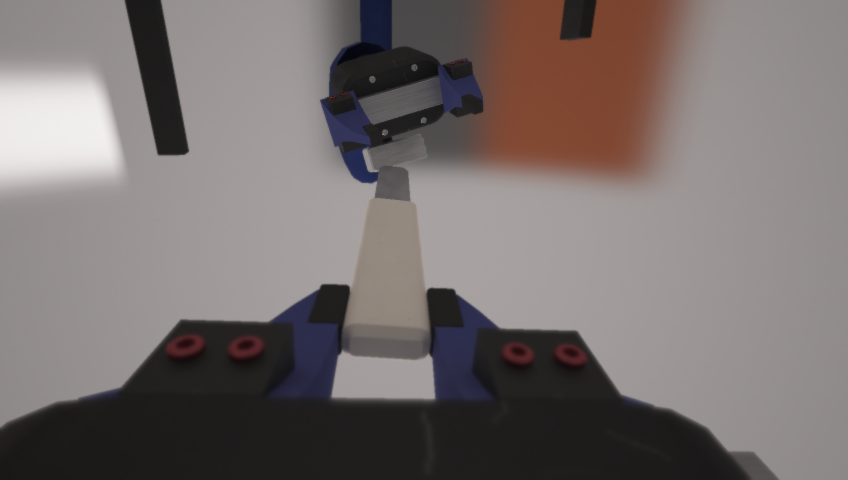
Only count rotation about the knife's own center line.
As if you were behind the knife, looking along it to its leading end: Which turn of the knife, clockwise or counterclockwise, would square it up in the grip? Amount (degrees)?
3° counterclockwise
